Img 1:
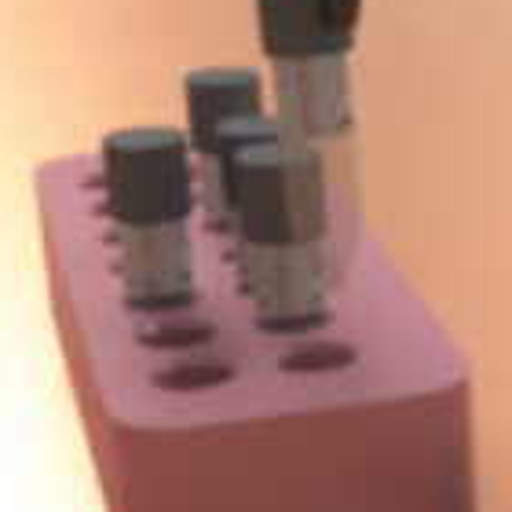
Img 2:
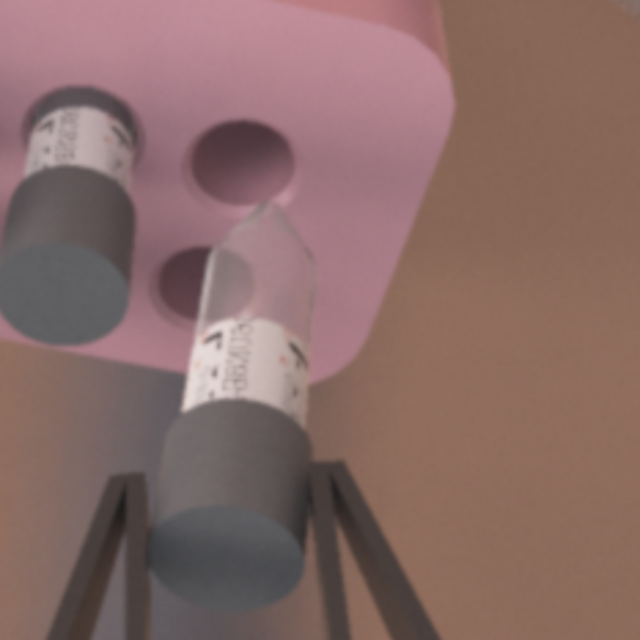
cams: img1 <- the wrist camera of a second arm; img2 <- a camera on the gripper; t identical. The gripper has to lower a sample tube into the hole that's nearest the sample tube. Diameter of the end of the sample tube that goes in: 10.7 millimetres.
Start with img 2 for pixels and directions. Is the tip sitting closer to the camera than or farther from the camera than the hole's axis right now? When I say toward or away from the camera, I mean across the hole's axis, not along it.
Closer

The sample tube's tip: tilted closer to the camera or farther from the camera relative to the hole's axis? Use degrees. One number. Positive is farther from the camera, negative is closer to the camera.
0

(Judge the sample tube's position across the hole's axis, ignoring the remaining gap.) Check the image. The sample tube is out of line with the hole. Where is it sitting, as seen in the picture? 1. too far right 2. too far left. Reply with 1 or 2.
1

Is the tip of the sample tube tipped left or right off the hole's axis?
Right

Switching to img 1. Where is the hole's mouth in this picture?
(314, 356)

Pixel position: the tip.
(334, 288)

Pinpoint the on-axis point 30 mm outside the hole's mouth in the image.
(298, 158)

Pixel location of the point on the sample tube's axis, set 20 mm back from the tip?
(319, 151)

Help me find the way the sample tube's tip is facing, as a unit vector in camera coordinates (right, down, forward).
[0.06, 0.95, 0.30]

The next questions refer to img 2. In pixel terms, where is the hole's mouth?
(242, 170)

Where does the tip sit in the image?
(269, 211)

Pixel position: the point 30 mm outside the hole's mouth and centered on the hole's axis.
(240, 357)

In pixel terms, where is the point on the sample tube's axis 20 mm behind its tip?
(253, 342)

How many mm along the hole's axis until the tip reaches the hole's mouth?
10.9 mm

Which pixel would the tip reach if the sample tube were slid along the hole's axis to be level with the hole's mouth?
(269, 149)

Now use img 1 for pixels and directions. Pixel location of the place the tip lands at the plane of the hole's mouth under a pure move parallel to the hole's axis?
(339, 358)

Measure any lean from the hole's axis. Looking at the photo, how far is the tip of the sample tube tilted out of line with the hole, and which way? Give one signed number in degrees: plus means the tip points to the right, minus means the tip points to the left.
2°

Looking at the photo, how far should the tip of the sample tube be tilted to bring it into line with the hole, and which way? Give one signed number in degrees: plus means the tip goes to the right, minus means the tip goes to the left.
-2°

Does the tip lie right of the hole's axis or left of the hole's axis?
Right

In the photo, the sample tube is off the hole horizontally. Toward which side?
The right side
